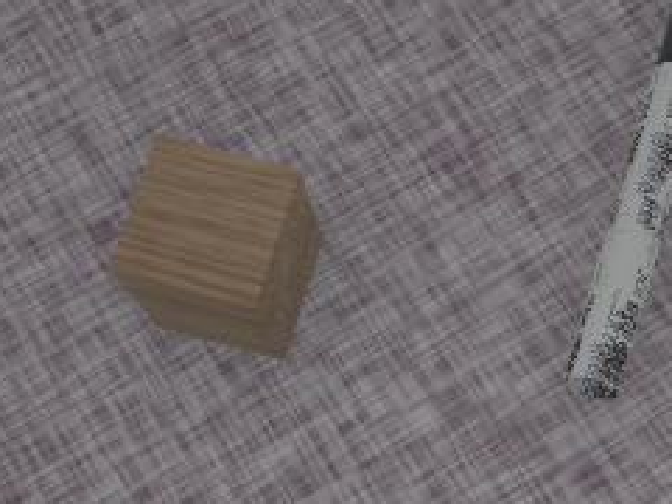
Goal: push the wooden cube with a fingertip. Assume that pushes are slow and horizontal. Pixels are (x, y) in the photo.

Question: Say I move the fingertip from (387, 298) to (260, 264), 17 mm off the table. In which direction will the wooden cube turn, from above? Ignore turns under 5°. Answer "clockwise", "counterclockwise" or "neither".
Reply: neither
